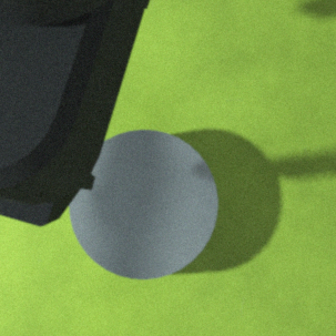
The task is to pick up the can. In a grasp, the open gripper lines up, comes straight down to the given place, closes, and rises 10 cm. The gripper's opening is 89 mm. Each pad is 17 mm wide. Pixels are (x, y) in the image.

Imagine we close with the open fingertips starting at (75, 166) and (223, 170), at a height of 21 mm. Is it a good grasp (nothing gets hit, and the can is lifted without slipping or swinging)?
Yes
